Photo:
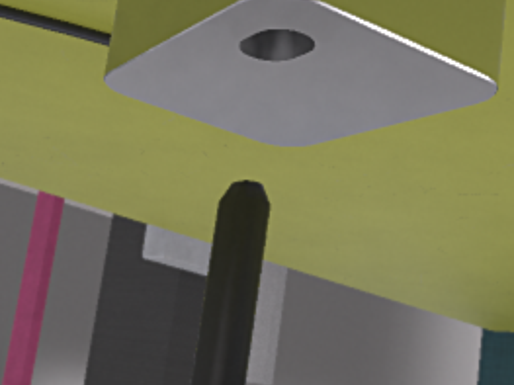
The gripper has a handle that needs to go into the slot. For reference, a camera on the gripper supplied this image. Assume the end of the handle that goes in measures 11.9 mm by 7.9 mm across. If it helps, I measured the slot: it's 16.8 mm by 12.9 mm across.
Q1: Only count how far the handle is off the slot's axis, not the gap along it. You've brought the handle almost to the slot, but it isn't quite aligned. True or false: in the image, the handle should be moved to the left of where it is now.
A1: False
